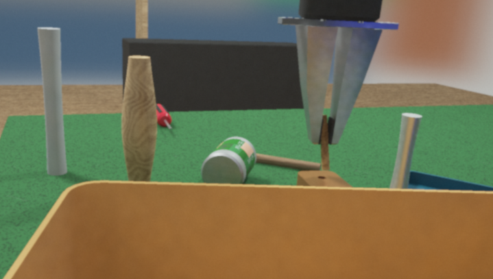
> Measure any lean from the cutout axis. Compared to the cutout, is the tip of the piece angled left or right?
Right.
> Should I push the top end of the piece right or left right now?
Right
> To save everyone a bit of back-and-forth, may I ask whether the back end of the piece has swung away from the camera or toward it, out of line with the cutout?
Away
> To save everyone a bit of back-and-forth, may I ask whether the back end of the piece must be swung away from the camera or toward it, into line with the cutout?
Toward
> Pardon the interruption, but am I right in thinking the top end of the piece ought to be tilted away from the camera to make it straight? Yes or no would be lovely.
No
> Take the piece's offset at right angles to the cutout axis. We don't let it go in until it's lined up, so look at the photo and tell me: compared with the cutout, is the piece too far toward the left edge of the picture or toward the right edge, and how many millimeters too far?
Toward the right edge, 2.8 mm
